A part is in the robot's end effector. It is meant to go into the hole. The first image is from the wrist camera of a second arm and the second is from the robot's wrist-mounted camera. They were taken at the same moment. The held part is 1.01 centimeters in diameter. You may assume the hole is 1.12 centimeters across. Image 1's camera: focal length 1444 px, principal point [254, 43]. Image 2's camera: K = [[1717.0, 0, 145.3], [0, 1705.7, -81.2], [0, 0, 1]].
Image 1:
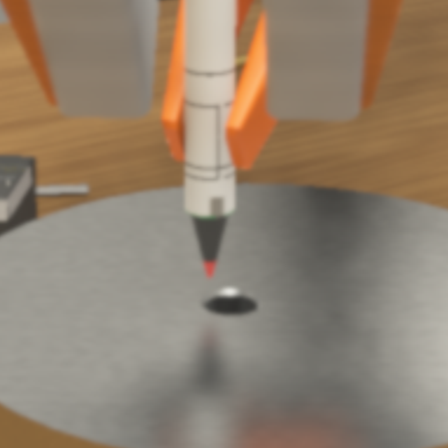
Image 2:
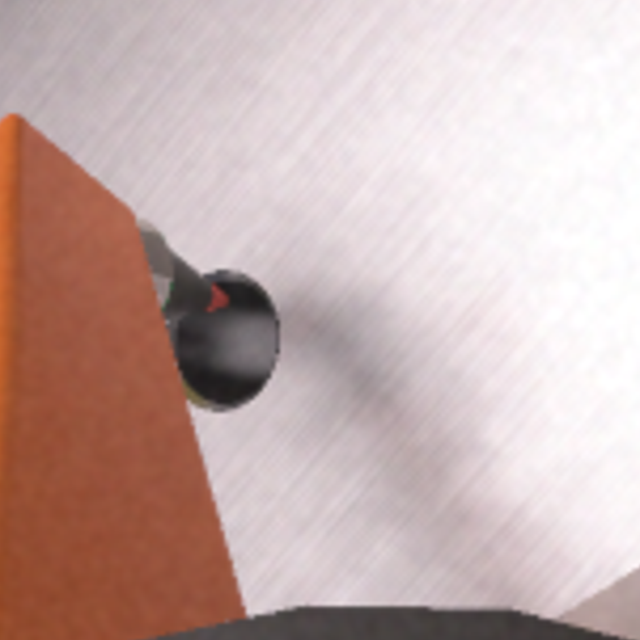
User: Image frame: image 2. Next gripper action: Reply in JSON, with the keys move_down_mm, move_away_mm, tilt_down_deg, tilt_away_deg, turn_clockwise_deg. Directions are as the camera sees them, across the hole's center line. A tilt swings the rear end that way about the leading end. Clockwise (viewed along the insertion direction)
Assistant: {"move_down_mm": 3.5, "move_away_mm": 3.0, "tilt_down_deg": 0, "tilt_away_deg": 0, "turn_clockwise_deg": 0}
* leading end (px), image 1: [209, 276]
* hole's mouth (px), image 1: [231, 302]
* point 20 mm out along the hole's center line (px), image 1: [232, 211]
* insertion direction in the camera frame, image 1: [-0.01, 0.97, 0.25]
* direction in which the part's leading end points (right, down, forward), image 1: [-0.01, 0.97, 0.25]
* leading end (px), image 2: [223, 300]
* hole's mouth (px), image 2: [220, 340]
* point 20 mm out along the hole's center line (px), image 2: [86, 314]
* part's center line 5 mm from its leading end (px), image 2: [191, 292]
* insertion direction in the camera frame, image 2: [0.58, 0.29, 0.76]
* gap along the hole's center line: 5 mm
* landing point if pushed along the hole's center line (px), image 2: [255, 307]
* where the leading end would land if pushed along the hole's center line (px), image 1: [209, 300]
